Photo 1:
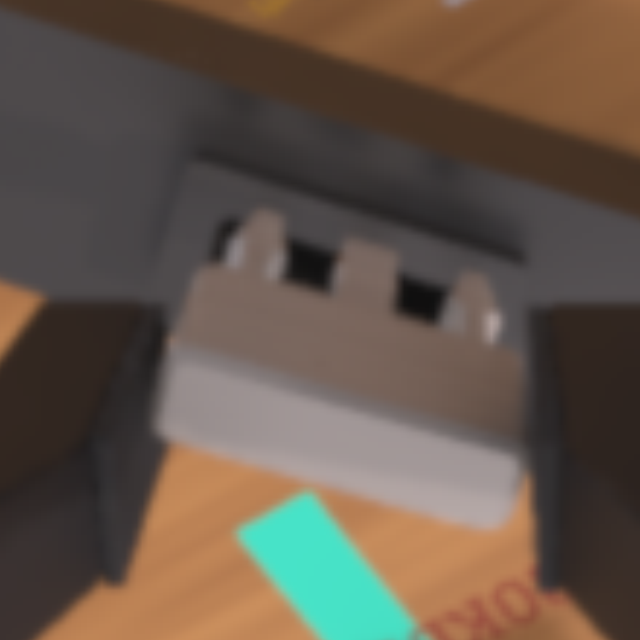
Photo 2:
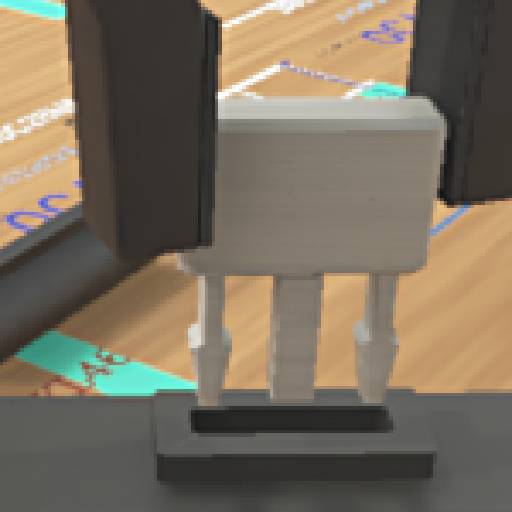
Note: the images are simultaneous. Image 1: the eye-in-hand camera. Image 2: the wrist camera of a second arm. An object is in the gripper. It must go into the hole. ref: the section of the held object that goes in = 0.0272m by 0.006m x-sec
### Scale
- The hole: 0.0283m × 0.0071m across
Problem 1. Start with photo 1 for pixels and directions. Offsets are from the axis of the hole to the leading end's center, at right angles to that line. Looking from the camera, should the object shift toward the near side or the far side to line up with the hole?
Far side

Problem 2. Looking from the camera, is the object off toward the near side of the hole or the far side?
Near side

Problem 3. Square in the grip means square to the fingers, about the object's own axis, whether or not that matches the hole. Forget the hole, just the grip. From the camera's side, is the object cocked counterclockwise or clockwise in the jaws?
clockwise

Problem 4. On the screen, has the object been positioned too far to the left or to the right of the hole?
It has been positioned too far to the right.

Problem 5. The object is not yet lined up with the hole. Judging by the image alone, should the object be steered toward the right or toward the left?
Toward the left

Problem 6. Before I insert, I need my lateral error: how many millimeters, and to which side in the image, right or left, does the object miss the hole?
2.5 mm, right
